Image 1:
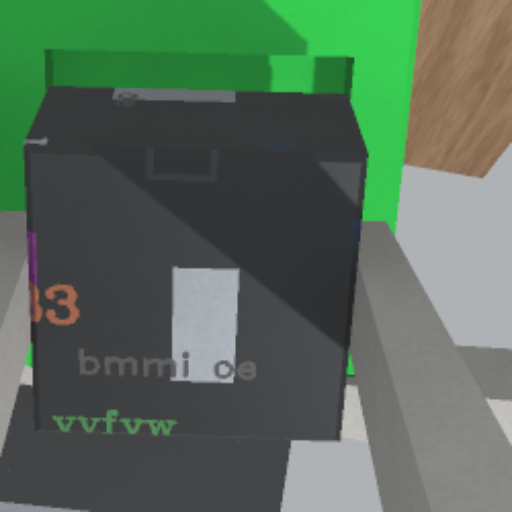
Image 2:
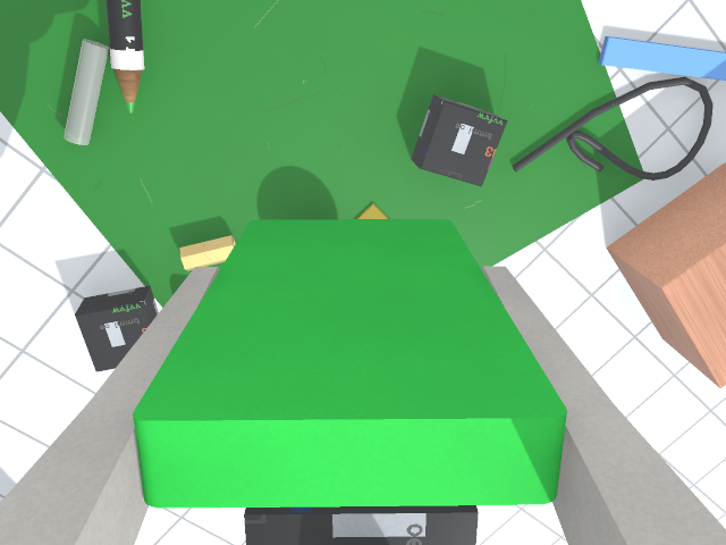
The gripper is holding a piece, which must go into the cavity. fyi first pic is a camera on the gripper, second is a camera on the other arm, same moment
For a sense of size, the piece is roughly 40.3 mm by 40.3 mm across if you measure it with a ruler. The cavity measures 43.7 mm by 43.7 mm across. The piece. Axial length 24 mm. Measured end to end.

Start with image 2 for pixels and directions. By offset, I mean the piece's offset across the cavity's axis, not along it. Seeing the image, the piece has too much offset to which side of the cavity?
The right
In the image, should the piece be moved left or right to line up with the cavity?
Left
